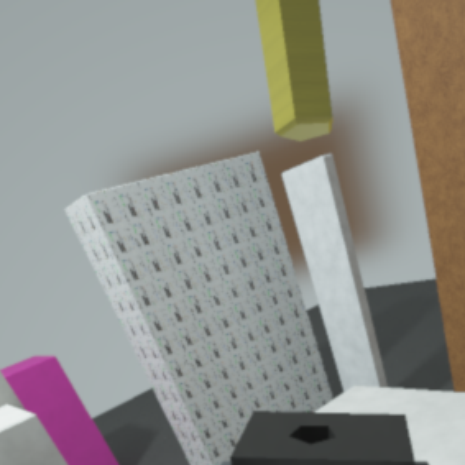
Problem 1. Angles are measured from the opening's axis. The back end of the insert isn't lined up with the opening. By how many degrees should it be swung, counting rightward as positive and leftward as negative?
+8°
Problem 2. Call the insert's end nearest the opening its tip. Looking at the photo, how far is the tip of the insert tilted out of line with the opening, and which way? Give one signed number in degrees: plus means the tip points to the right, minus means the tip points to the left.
8°
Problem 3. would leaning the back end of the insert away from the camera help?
no
